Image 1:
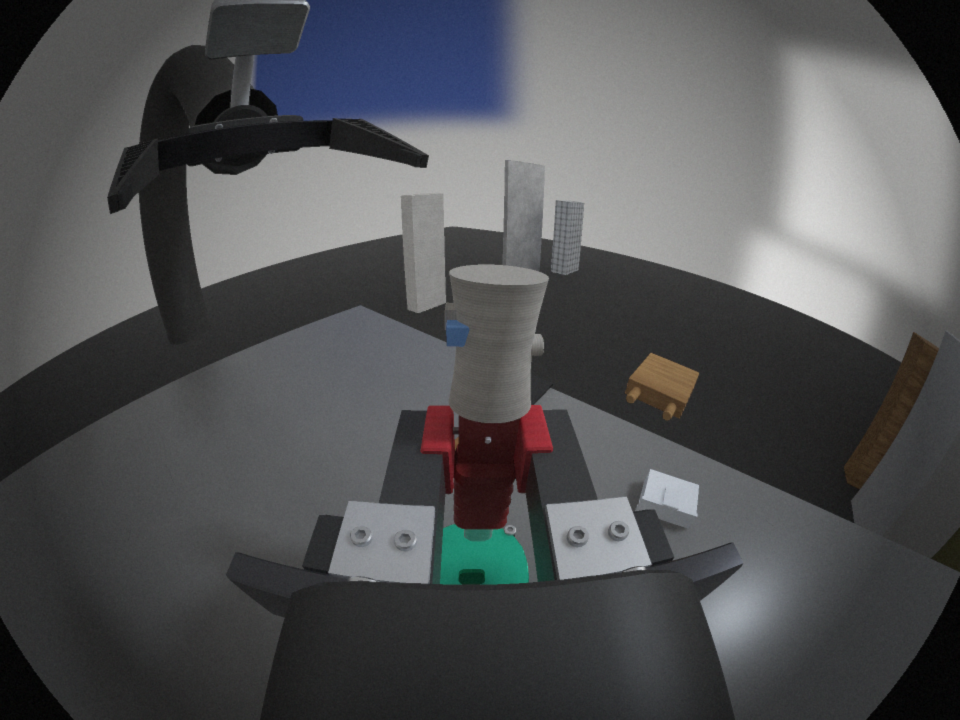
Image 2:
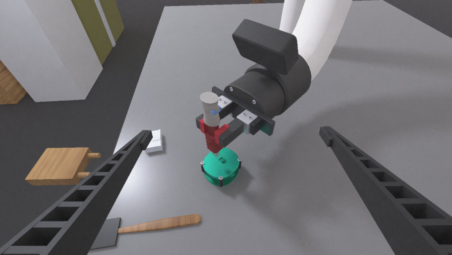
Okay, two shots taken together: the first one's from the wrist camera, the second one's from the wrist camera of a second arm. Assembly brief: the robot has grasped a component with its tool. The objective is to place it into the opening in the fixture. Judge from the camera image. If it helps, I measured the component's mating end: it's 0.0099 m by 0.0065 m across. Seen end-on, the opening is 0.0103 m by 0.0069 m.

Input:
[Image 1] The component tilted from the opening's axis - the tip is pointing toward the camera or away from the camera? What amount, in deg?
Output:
toward, 1°
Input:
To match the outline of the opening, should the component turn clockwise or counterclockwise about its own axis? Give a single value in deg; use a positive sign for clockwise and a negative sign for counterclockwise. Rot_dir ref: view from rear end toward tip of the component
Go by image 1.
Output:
-1
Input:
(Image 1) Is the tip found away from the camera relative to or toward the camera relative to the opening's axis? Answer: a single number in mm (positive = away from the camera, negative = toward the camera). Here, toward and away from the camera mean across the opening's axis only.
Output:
9
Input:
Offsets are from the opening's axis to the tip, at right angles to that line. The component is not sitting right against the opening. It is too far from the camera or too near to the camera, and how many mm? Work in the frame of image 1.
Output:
Too far from the camera, by 9 mm.
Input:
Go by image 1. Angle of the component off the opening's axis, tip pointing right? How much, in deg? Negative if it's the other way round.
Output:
-2
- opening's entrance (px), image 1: [471, 576]
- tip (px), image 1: [477, 536]
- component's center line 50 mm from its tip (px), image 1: [487, 435]
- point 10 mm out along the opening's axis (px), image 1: [471, 566]
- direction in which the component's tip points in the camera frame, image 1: [-0.03, 0.88, 0.48]
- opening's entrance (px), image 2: [222, 160]
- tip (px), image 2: [216, 155]
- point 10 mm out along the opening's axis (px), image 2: [222, 156]
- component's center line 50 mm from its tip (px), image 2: [212, 127]
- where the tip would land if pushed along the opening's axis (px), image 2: [216, 163]
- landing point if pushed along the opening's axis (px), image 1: [476, 557]
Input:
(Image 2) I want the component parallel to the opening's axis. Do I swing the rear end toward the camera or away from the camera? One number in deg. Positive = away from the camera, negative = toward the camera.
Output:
-1
